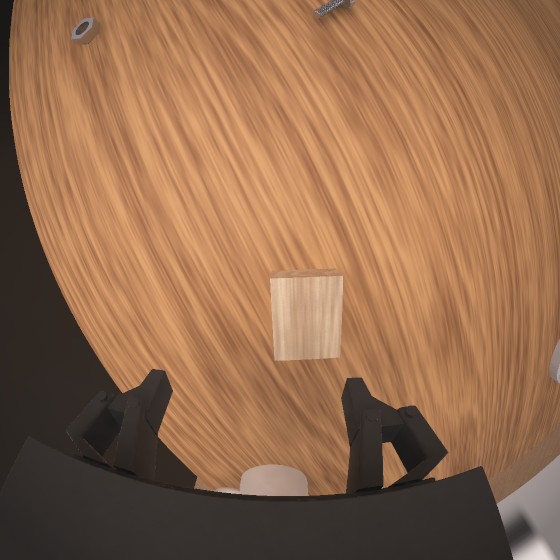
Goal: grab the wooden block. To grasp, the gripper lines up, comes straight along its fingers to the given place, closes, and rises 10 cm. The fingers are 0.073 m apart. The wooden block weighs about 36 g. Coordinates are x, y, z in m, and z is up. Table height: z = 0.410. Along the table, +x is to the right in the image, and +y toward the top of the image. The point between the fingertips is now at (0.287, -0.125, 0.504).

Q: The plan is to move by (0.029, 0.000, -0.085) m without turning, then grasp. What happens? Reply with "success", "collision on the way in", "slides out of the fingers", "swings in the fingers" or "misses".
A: success

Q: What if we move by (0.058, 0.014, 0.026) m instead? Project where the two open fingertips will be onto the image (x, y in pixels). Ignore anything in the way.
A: (317, 402) and (501, 378)

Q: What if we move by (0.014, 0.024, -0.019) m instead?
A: (205, 314) and (371, 317)
